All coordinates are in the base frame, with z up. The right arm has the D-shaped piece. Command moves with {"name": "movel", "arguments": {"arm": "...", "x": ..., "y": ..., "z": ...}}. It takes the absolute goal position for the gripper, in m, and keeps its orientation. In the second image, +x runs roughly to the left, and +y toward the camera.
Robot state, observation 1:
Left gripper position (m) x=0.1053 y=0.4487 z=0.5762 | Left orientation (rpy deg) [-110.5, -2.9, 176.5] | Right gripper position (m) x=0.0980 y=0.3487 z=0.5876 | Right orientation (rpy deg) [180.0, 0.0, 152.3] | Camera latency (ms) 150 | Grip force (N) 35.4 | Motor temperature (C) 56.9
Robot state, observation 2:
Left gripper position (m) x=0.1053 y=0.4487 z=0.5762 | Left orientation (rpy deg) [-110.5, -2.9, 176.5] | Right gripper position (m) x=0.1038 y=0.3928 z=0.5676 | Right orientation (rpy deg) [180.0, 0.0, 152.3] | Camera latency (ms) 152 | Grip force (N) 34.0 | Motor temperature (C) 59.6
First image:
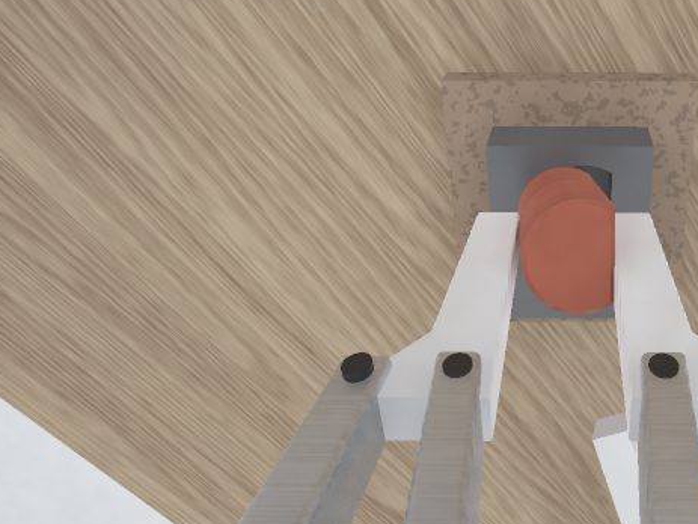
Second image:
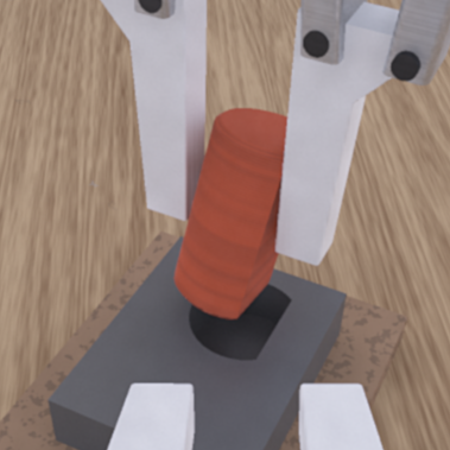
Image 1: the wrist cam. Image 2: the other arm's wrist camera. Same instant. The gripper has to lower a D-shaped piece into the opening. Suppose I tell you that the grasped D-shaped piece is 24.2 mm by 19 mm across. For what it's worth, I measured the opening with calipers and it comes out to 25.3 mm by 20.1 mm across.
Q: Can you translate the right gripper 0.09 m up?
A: {"name": "movel", "arguments": {"arm": "right", "x": 0.1038, "y": 0.3928, "z": 0.6576}}
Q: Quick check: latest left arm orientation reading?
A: [-110.5, -2.9, 176.5]
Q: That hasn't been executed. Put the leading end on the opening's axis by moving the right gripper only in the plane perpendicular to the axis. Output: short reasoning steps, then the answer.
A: Now at x=0.1038 y=0.3928 z=0.5676
Move by x=-0.0044 y=0.0039 z=0.0000
x: 0.1038 - 0.0044 = 0.0994
y: 0.3928 + 0.0039 = 0.3967
z: 0.5676 + 0.0000 = 0.5676
Answer: {"name": "movel", "arguments": {"arm": "right", "x": 0.0994, "y": 0.3967, "z": 0.5676}}
